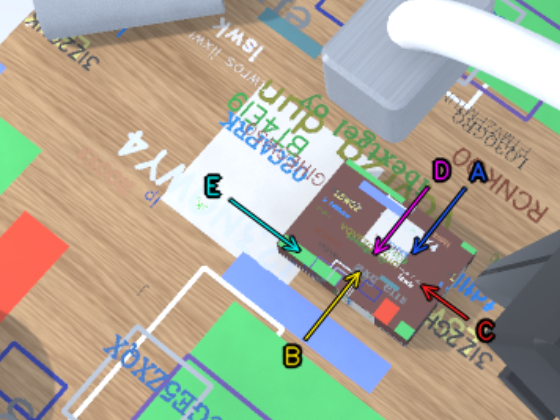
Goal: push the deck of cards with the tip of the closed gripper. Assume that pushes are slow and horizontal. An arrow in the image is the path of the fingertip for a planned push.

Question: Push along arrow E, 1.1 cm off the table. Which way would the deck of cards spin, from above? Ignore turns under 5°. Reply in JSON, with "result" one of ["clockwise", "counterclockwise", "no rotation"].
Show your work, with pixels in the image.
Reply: The push goes from (230, 200) to (298, 250).
In the image, it goes mostly right.
The center of mass is at (376, 251).
The push's line passes below the center of mass.
Pushing right, below the center of mass, turns it counterclockwise.
Answer: {"result": "counterclockwise"}
